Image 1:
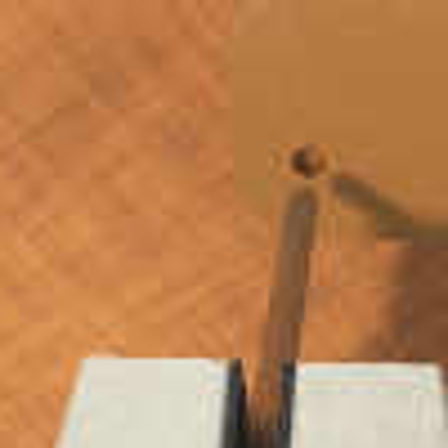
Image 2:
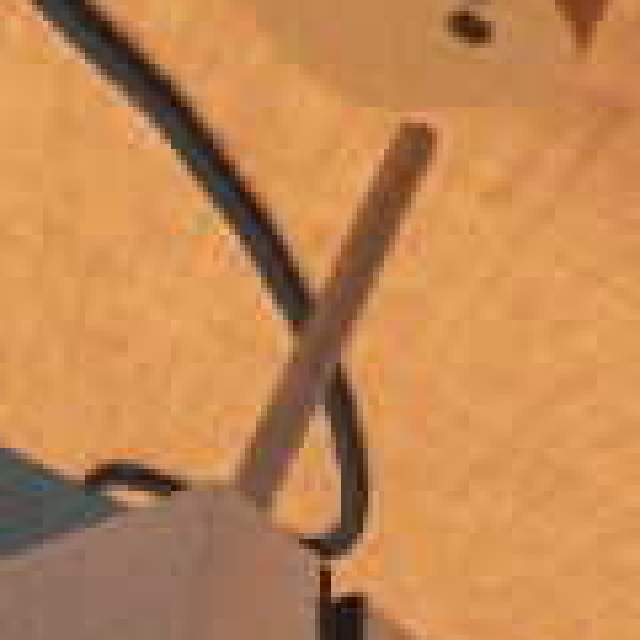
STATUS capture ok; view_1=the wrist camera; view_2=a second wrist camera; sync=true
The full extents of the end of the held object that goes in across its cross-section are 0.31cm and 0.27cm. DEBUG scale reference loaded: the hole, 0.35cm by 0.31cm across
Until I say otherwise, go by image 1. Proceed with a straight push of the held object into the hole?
Yes. It's lined up and straight, so guide it straight in.
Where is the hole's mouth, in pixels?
x=309, y=163
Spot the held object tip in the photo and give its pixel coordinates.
x=303, y=199
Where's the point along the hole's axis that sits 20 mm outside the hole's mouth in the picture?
x=295, y=252
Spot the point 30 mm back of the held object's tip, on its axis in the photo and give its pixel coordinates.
x=278, y=361
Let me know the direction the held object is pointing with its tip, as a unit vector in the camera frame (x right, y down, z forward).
[-0.02, -0.50, 0.86]
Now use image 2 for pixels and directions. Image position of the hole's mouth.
x=469, y=29
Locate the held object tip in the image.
x=420, y=132
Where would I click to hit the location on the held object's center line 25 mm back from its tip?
x=273, y=449
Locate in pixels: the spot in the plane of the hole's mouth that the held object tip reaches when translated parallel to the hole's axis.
x=468, y=29
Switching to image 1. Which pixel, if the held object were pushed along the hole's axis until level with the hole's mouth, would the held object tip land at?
x=309, y=162
